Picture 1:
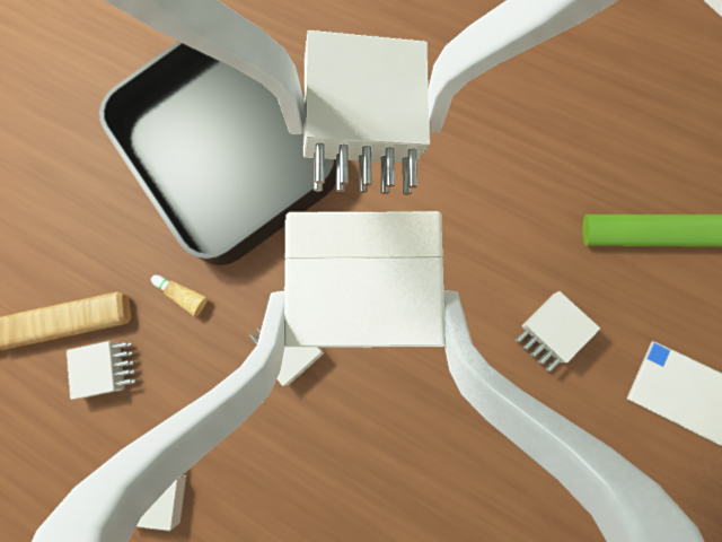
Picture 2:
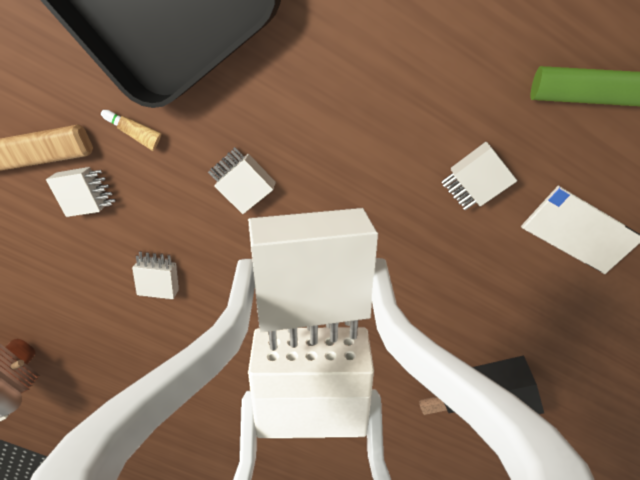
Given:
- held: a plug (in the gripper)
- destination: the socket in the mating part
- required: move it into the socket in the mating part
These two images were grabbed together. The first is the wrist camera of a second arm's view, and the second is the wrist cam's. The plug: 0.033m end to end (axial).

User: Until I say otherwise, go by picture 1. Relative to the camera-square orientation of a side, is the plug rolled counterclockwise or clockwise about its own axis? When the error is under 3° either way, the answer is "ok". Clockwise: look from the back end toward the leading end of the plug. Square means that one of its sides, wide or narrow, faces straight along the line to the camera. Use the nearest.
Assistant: Counterclockwise
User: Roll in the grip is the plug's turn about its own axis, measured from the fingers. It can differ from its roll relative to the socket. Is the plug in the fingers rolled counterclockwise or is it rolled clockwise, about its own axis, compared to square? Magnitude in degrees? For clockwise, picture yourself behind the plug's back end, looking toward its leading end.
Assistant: Counterclockwise, 10°
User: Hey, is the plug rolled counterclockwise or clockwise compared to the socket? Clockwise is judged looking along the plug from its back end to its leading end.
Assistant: Counterclockwise
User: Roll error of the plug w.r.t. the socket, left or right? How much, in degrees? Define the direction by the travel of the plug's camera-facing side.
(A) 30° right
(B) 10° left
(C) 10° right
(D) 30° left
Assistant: C
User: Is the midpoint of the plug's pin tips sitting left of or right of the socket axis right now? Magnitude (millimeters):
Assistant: 0 mm
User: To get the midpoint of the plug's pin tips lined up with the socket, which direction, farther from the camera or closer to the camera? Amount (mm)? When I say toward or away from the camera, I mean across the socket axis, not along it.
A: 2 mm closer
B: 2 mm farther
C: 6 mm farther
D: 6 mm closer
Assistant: B
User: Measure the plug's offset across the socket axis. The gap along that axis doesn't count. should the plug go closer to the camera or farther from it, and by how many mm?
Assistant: farther from the camera, 2 mm
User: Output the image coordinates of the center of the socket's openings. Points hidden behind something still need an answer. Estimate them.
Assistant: (363, 221)
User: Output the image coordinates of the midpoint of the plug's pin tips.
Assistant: (365, 188)
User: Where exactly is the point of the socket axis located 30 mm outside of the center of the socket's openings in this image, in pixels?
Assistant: (362, 94)
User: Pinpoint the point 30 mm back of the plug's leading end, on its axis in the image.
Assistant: (364, 61)
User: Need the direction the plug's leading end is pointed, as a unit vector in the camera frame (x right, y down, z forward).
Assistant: [0.01, 0.99, -0.15]
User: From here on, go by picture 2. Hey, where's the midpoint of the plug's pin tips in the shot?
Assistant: (312, 335)
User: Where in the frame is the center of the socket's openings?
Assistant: (311, 348)
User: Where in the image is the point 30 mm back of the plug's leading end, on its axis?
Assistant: (311, 236)
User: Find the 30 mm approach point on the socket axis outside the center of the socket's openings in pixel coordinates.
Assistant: (310, 257)
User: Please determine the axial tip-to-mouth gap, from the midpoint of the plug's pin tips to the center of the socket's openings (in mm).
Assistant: 7 mm
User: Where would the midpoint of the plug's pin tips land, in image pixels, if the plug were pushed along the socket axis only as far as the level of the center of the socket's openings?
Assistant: (312, 354)
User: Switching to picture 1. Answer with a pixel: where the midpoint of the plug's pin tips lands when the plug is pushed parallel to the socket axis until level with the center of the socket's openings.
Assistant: (365, 219)
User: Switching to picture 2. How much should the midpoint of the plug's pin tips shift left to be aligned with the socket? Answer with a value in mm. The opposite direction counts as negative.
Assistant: 0
